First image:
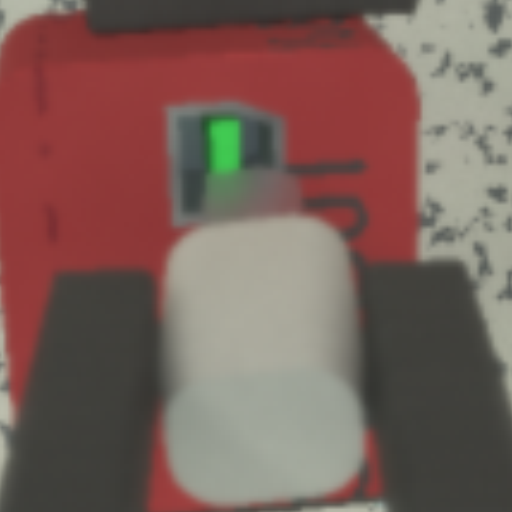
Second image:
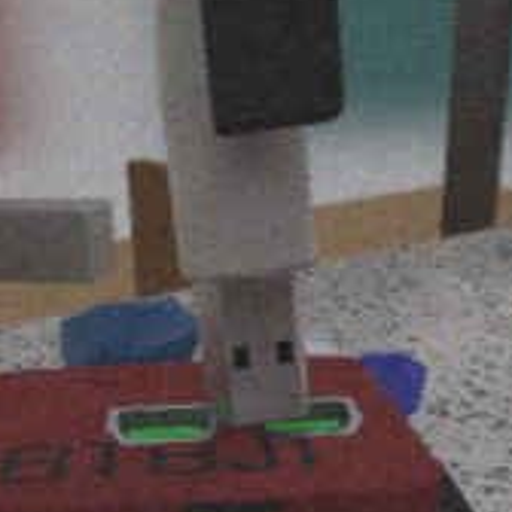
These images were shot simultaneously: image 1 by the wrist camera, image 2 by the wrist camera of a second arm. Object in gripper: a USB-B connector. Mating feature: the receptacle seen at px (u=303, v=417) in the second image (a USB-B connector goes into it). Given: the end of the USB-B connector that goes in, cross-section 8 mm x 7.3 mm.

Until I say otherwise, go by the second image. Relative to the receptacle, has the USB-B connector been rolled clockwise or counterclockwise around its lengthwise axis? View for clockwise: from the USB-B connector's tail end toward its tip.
counterclockwise
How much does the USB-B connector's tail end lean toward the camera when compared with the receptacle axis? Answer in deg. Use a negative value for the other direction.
-5.4
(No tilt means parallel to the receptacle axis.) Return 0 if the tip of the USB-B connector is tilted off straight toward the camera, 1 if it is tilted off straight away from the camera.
0
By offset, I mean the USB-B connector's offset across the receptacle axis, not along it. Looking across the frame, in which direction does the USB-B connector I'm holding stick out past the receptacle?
To the left.
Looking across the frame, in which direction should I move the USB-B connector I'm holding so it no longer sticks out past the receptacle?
To the right.
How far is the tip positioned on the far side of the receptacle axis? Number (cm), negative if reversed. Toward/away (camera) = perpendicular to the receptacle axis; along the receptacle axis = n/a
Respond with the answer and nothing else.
-0.27
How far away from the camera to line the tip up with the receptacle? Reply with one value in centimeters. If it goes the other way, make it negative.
0.27
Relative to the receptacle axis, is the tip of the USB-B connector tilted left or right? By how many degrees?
5.3° right
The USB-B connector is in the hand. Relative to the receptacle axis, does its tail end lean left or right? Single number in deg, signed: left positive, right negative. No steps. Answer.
5.3
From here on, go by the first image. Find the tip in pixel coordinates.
(257, 212)
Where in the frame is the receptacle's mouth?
(227, 163)
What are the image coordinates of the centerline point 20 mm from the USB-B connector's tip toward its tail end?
(261, 333)
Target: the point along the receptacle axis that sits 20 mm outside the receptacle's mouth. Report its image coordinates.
(255, 251)
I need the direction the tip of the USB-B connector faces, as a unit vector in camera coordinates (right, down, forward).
[0.02, -0.42, 0.91]
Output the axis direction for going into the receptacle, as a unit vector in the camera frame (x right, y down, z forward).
[-0.08, -0.34, 0.94]
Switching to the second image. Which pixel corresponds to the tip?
(261, 414)
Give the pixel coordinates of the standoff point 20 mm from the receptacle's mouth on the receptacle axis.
(305, 178)
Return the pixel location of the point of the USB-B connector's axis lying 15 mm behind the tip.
(242, 233)
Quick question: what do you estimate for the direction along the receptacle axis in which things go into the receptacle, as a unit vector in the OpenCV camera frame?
[0.05, 0.92, 0.38]
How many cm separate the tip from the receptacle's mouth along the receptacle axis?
0.12 cm
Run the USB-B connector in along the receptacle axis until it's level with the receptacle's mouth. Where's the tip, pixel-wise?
(261, 427)
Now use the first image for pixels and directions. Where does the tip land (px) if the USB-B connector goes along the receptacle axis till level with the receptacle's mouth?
(255, 207)
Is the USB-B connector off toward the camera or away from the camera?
away from the camera
